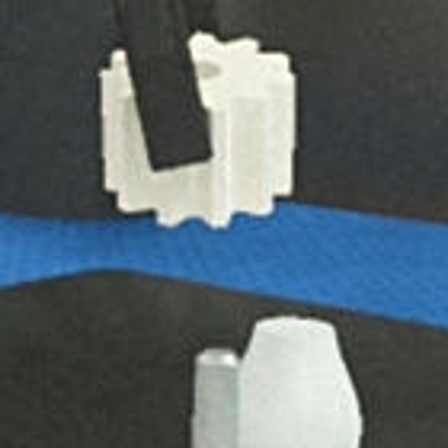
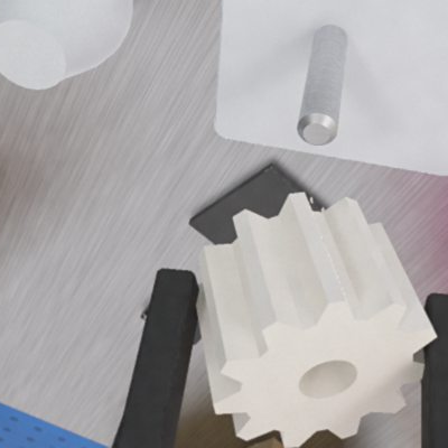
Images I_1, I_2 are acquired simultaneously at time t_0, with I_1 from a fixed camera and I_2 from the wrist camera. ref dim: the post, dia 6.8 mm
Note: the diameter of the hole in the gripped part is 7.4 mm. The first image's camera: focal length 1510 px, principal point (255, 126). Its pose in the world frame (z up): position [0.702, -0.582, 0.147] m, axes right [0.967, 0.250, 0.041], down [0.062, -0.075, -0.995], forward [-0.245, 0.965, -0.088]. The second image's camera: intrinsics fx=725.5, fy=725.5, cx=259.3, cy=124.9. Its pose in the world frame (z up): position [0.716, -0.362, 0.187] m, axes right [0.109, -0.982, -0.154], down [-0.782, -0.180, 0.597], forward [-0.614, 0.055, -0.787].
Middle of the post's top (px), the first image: (219, 351)
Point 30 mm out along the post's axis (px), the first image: (226, 155)
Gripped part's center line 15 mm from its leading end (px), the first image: (197, 91)
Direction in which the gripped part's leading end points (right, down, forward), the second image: [-0.20, -0.58, 0.79]

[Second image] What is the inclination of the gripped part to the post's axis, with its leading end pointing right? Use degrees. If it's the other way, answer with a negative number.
-20

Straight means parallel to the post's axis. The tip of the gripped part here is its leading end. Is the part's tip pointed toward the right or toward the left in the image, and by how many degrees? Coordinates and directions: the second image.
Toward the left, 20°
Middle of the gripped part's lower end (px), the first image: (198, 181)
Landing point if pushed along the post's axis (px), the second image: (310, 153)
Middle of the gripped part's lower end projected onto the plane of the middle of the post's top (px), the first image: (192, 348)

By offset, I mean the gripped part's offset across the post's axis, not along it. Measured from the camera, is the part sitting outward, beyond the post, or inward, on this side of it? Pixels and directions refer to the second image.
Outward

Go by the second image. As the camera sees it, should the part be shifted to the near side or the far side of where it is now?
the near side

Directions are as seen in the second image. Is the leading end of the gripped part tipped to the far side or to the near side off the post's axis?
Far side
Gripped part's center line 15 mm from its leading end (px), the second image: (320, 356)
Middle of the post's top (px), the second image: (316, 134)
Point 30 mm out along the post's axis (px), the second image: (295, 271)
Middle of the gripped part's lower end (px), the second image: (291, 268)
